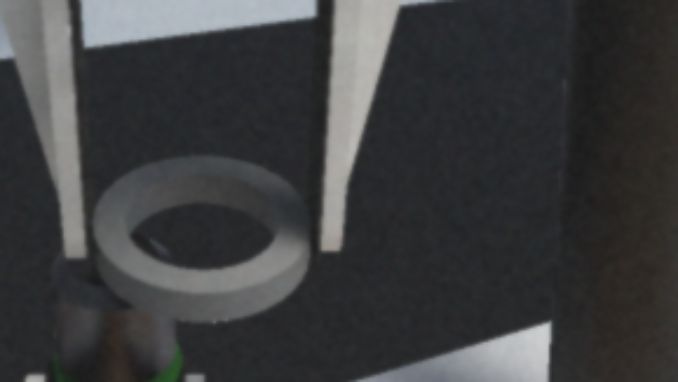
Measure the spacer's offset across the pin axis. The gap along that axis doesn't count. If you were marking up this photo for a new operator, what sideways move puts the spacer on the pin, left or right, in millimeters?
Left, 10.8 mm
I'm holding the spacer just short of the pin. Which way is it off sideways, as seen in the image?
Right.
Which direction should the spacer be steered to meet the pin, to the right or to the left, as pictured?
It should be steered to the left.
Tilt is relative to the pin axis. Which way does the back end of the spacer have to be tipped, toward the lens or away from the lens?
Away from the lens
